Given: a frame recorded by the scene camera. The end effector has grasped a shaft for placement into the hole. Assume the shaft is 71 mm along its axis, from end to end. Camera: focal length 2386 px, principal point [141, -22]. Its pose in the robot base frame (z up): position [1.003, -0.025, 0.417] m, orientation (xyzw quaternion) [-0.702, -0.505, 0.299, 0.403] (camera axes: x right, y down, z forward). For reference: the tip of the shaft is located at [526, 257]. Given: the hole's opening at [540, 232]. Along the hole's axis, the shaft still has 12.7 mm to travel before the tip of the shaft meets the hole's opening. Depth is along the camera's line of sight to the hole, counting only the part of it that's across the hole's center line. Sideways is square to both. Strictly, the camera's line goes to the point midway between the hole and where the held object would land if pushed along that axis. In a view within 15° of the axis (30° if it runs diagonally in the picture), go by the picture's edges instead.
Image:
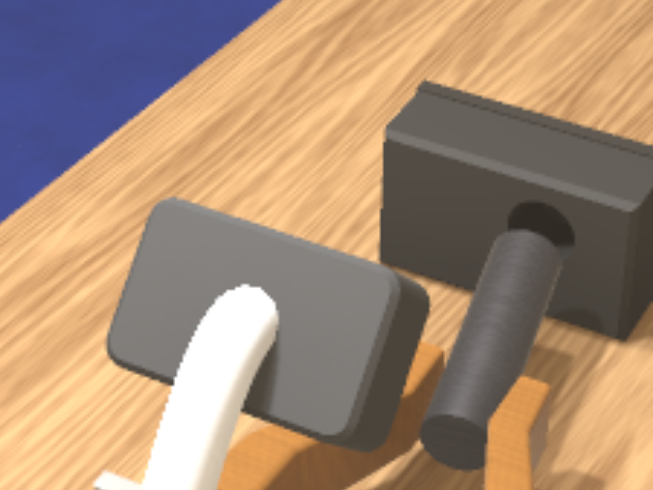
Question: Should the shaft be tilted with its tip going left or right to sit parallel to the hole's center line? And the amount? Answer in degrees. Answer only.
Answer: 11° right
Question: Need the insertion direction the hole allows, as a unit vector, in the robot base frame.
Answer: [-0.66, 0.75, 0.00]
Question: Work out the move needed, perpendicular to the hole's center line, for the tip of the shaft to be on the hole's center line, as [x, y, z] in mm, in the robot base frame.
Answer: [-0.9, -0.8, -0.1]
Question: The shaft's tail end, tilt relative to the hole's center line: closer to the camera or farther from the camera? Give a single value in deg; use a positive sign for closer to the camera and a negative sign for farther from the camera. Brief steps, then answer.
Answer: If it were straight, the shaft would be seen about 41° from end-on
It's seen about 44° from end-on
Its tail end leans 44 - 41 = 3° farther from the camera, so its tip points closer to the camera
Answer: -3
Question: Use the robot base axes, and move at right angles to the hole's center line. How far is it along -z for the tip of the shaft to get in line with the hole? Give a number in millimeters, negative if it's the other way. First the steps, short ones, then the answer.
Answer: Move right ≈ -1.0 mm, along [0.68, 0.59, -0.43]
Move farther from the camera ≈ 0.6 mm, along [-0.32, -0.28, -0.90]
z: -1.0 × -0.43 + 0.6 × -0.9 = -0.1 mm
Answer: 0.1
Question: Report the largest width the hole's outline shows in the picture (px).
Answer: 73
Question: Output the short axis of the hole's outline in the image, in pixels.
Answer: 55
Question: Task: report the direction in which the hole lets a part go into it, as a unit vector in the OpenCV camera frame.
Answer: [0.51, -0.43, 0.74]
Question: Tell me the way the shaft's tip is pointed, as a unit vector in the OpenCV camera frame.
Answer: [0.37, -0.57, 0.74]
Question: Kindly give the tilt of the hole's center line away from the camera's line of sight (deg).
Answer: 40
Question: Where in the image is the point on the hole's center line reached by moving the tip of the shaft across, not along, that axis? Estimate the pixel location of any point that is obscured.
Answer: [522, 256]
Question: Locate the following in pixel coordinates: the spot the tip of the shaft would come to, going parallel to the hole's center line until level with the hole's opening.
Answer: [544, 233]
